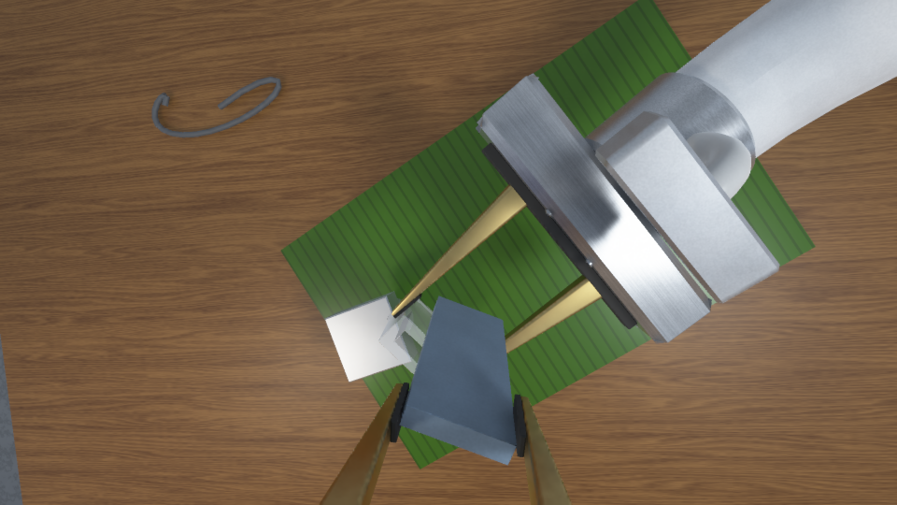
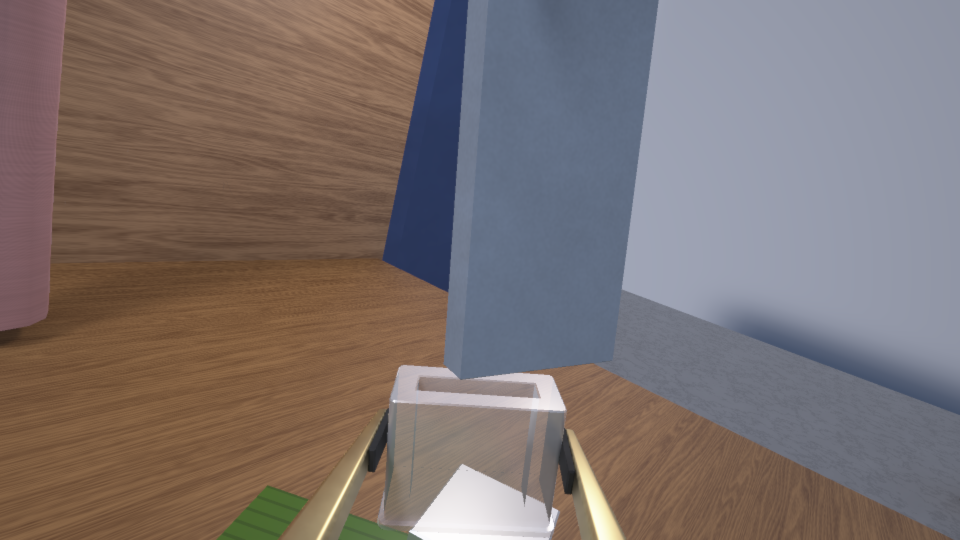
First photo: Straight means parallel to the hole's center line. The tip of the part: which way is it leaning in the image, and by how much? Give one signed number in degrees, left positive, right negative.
-2°
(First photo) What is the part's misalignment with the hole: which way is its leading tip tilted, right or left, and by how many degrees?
Right, 2 degrees
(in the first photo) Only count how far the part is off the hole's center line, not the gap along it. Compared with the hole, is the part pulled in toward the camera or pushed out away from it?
Pulled in
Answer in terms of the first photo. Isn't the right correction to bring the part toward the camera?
No
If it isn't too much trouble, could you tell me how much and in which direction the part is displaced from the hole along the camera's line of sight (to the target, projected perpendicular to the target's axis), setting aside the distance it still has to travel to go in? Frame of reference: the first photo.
36.5 mm toward the camera
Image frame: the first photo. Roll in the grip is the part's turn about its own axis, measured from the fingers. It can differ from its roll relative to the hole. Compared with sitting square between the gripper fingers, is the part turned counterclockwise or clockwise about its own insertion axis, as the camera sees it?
Clockwise
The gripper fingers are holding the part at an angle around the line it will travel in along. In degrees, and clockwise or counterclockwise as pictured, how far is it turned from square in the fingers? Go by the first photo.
16 degrees, clockwise
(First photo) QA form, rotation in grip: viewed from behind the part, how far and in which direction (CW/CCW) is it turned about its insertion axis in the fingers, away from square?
16° CW
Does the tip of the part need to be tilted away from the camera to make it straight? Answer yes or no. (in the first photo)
yes
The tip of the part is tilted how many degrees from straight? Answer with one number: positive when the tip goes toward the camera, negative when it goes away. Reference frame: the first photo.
+4°
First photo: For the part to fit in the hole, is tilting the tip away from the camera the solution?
Yes
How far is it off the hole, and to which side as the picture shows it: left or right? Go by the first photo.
20.9 mm to the right
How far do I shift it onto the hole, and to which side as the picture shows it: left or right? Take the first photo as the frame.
20.9 mm to the left
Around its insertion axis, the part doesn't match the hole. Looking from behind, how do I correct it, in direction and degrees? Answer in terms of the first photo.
Clockwise by 24°
